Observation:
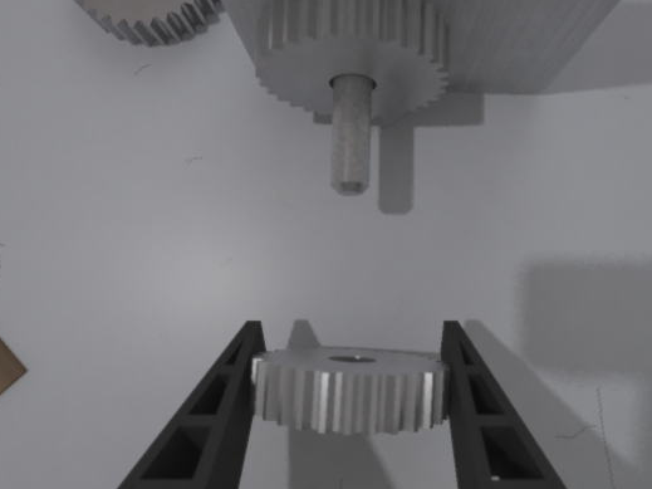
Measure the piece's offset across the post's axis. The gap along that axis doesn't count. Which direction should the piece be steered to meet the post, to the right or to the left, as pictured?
It should be steered to the left.
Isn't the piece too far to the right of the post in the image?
Yes
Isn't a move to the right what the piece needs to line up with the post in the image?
No
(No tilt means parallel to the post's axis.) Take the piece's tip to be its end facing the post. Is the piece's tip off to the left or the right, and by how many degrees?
The right, 2°
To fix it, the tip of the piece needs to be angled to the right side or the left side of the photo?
It needs to be angled to the left side.
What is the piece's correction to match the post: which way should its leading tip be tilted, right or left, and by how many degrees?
Left, 2 degrees
